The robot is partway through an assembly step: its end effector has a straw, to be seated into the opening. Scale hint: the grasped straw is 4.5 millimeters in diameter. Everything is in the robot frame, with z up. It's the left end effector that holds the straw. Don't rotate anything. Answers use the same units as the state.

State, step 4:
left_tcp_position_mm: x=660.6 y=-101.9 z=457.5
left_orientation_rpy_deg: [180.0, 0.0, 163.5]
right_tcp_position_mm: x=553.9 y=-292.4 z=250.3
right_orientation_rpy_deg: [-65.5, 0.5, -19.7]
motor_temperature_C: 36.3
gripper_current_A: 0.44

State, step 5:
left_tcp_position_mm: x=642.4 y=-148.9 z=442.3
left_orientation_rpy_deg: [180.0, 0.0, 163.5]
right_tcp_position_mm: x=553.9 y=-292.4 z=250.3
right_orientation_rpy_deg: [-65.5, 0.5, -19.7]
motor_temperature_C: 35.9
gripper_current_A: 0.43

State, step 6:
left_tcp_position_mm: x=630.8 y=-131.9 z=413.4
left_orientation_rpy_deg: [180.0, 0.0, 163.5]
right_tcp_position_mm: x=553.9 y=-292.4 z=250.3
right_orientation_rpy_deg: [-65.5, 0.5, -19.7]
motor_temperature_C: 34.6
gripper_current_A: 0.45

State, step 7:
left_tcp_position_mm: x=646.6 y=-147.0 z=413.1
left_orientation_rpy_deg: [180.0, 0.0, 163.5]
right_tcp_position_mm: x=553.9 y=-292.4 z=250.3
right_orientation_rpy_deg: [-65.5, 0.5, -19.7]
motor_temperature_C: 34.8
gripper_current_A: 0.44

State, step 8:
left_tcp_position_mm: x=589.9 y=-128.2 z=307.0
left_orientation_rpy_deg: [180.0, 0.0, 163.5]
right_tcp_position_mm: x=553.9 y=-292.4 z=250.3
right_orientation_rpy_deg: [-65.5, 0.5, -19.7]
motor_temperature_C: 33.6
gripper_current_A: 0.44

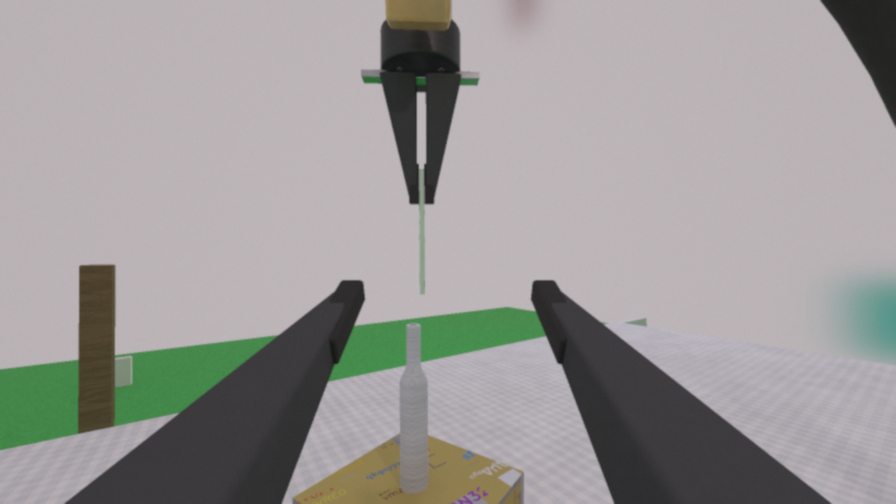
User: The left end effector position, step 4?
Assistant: x=660.6 y=-101.9 z=457.5
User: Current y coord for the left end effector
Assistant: -128.2
